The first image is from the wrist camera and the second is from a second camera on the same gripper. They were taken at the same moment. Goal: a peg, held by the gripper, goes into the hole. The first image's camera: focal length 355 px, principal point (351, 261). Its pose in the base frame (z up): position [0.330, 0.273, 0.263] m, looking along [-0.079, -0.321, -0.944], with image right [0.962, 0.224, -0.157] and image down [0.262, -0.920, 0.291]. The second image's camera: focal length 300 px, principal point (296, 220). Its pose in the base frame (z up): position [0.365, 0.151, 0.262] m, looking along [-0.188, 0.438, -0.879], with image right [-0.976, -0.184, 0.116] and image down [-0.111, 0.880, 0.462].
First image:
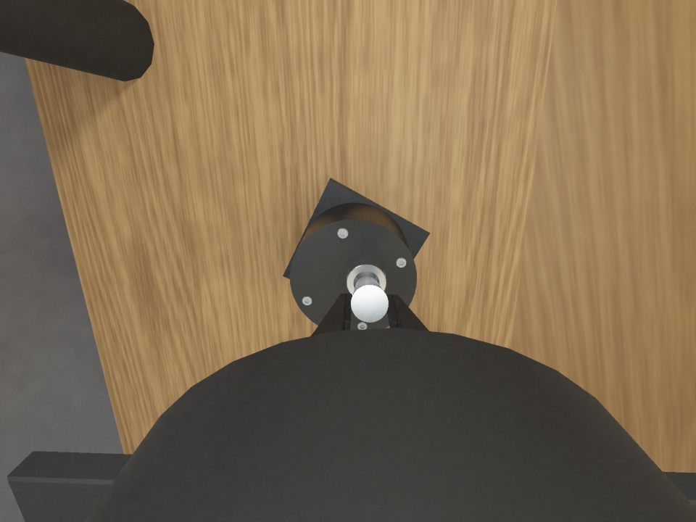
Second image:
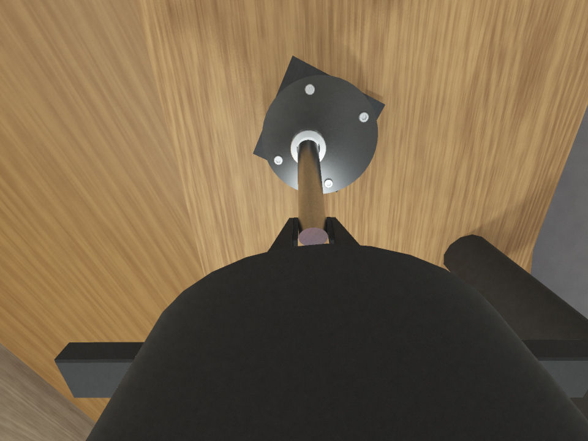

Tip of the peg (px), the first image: (367, 287)
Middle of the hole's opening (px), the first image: (366, 283)
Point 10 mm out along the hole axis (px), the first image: (366, 290)
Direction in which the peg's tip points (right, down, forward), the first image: [0.03, 0.00, 1.00]
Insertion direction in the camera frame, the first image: [0.03, -0.36, 0.93]
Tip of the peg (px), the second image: (307, 149)
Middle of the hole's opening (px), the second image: (308, 149)
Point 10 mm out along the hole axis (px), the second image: (308, 152)
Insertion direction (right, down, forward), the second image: [0.02, -0.41, 0.91]
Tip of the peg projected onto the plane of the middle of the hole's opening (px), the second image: (307, 147)
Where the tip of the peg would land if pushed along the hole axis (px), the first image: (366, 284)

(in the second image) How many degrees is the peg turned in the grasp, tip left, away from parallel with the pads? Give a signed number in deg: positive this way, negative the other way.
+0.7

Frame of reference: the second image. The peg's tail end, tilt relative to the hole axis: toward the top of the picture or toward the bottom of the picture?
Down

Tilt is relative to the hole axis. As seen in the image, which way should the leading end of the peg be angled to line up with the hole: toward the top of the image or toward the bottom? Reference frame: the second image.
bottom

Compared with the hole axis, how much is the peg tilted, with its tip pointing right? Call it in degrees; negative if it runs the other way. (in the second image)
-1.3
